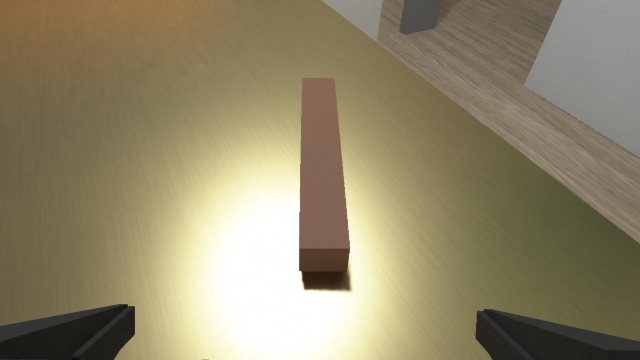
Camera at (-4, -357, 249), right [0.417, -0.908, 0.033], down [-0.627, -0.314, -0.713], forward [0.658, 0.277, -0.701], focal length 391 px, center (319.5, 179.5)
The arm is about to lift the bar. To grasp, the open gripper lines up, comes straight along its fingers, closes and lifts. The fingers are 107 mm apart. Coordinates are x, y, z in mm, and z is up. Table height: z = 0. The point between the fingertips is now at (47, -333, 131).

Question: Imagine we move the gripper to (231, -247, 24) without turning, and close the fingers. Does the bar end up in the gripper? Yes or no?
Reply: Yes

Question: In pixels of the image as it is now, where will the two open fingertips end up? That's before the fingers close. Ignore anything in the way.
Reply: (248, 153) and (370, 156)

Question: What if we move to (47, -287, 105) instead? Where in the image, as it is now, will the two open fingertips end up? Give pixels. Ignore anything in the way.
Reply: (64, 301) and (338, 305)
